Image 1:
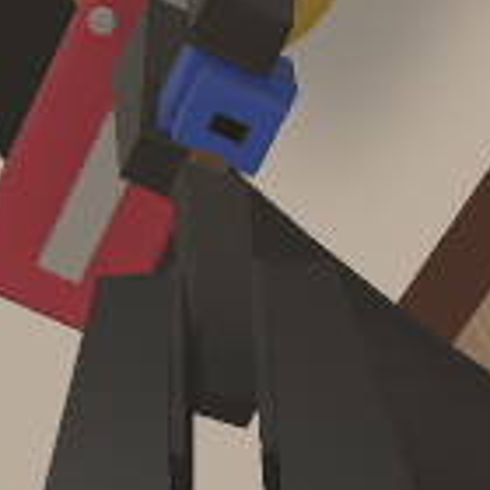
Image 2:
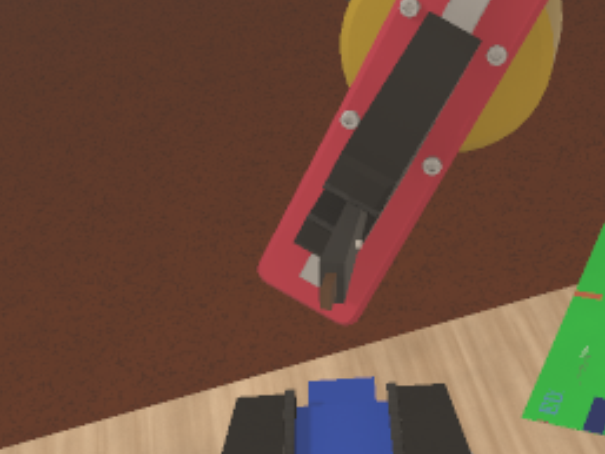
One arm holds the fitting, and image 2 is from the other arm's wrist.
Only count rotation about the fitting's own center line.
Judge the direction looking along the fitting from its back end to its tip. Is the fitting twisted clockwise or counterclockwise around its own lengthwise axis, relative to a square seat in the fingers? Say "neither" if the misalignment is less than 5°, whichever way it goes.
clockwise
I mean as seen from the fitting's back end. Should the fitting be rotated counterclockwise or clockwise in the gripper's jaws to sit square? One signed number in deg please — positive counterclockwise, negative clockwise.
26
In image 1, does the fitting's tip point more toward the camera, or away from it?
away
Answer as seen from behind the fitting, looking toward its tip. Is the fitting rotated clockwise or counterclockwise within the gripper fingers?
clockwise
